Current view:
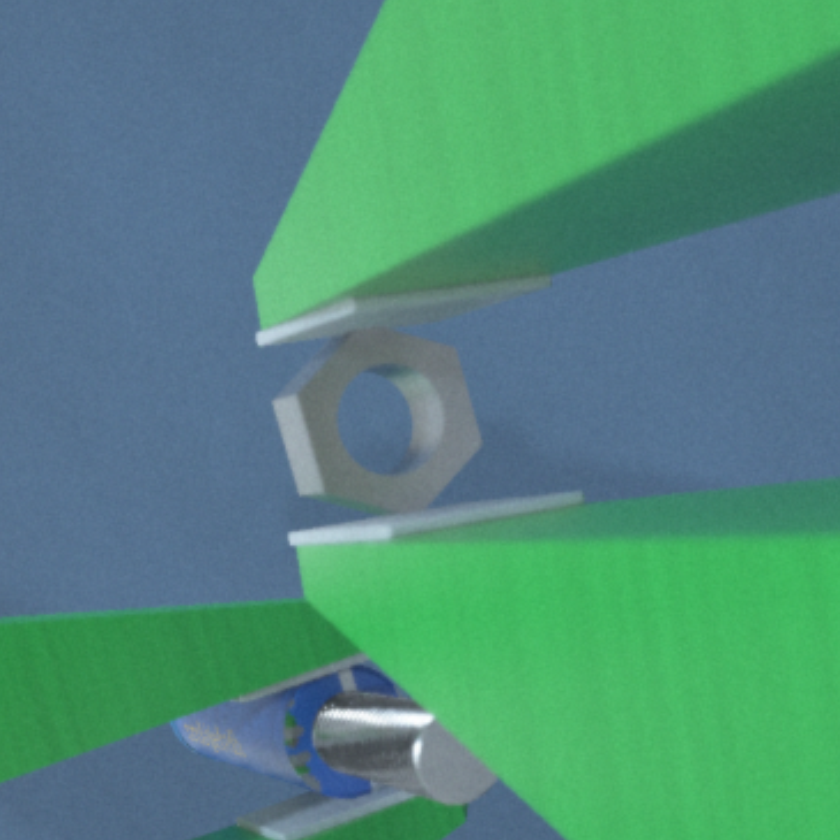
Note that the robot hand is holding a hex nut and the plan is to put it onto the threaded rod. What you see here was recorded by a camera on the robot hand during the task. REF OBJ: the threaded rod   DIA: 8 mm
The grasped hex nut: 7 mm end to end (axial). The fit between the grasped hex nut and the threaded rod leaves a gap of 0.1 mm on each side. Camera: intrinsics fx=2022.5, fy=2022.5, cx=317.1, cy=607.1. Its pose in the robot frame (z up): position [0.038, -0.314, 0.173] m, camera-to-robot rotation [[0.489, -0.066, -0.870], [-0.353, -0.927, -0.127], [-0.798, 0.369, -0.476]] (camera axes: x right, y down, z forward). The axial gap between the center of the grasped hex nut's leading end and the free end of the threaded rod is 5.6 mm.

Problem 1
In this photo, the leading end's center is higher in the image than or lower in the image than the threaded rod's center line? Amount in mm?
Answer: 26 mm higher
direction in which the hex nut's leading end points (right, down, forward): [-0.29, -0.03, 0.96]
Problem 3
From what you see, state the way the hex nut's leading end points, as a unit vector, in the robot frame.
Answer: [-0.97, 0.00, -0.23]
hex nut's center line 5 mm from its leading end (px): (382, 421)
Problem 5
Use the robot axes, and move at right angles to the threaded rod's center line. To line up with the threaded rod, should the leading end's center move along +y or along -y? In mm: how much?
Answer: 28 mm -y
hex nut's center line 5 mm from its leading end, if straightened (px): (384, 420)
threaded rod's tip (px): (459, 756)
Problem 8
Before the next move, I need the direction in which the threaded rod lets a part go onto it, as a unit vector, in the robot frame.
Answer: [-0.98, 0.00, -0.21]
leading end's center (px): (361, 425)
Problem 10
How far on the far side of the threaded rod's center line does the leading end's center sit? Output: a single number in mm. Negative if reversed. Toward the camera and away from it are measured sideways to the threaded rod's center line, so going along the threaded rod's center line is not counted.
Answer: -11
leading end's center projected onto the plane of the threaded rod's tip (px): (338, 430)
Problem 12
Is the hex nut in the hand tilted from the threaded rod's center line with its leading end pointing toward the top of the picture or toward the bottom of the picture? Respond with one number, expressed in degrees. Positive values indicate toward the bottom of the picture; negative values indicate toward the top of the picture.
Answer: -1
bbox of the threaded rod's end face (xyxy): [415, 709, 503, 804]
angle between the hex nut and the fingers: 4 degrees
